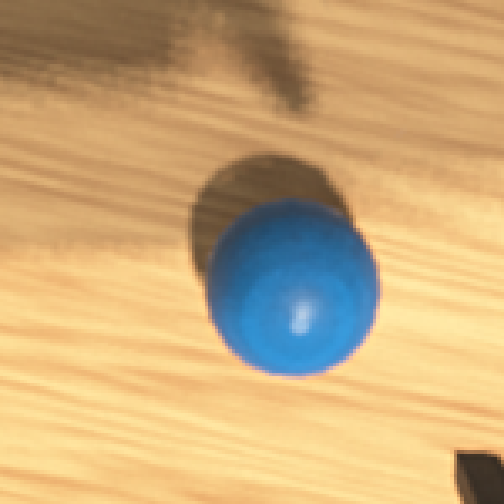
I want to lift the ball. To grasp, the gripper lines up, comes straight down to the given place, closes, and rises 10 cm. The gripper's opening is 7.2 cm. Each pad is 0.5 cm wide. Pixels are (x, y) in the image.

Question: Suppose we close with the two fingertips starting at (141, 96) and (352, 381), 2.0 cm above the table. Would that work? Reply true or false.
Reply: true
